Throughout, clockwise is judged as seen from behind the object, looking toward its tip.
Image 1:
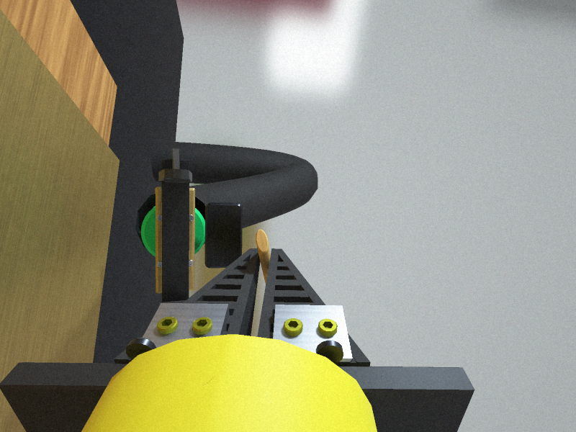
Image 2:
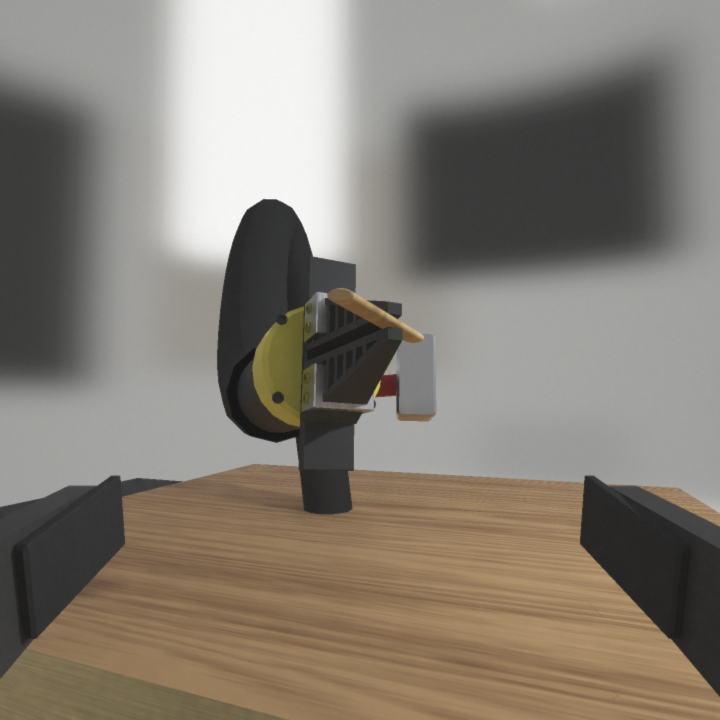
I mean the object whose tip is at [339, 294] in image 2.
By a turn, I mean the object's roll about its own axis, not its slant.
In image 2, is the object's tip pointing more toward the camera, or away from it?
Toward
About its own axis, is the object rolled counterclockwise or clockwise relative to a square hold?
Counterclockwise
